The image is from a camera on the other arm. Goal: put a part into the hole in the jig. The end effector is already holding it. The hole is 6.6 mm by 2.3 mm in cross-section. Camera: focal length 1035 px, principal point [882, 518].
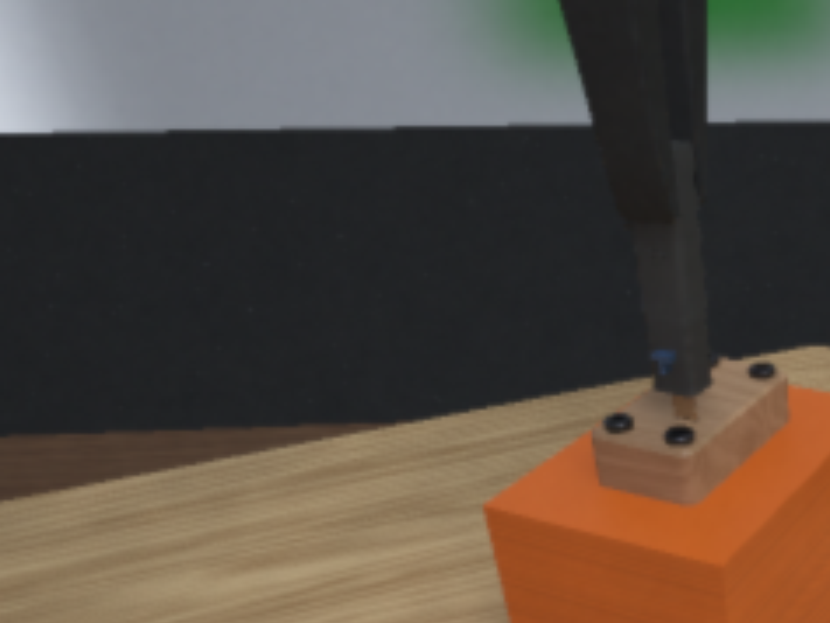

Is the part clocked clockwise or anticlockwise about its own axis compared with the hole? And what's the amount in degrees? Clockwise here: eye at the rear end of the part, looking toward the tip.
Can't tell exactly from this view: somewhere between 36° clockwise and 28° anticlockwise. I'd look again from closer, or from another side.

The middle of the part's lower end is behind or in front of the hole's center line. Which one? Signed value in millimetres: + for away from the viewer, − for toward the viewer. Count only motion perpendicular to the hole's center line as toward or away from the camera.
+0.1

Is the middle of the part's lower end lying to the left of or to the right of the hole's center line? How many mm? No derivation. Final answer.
Left, 0.2 mm
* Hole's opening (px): [687, 417]
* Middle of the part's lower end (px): [686, 416]
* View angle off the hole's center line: 64°
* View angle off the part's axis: 64°

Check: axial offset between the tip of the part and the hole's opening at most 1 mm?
Yes
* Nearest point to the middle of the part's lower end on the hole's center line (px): [687, 416]
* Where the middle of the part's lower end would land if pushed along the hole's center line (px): [686, 417]
